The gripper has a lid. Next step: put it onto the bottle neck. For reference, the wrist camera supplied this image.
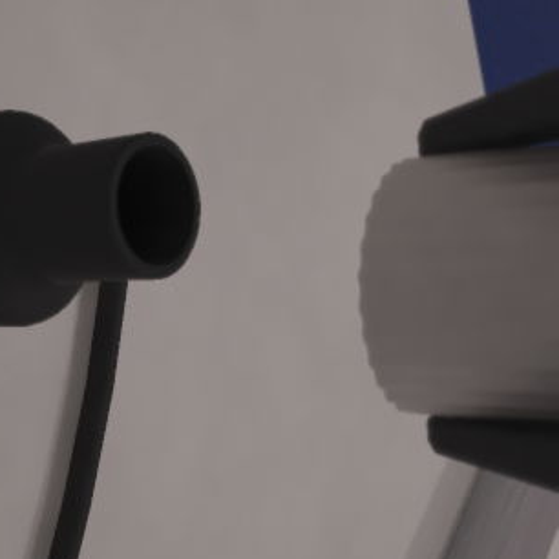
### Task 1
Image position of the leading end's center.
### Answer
(412, 286)
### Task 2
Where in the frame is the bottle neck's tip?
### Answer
(157, 205)
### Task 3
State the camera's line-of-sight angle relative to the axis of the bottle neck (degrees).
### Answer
51°
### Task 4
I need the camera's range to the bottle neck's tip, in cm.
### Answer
15.7 cm
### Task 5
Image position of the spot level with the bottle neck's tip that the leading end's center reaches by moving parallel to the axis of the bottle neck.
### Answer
(124, 291)
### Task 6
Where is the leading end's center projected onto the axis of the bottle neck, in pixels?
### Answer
(443, 179)
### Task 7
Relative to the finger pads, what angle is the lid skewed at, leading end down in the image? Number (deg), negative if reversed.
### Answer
-1
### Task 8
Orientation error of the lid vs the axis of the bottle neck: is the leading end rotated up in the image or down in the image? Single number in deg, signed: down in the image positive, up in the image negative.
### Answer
-1
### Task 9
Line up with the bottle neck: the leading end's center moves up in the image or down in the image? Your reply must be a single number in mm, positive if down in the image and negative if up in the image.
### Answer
-11.5
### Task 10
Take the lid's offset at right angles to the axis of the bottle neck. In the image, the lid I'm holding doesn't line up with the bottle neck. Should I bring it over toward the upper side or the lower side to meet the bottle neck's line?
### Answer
upper
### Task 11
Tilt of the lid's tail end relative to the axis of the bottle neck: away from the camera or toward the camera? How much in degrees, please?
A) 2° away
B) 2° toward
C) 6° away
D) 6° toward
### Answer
C
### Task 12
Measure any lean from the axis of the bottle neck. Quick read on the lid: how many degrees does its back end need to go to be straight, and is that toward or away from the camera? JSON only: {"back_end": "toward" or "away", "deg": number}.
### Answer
{"back_end": "toward", "deg": 6}
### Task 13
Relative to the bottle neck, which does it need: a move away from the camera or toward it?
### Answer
away
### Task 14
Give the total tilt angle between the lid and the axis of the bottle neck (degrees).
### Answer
6°
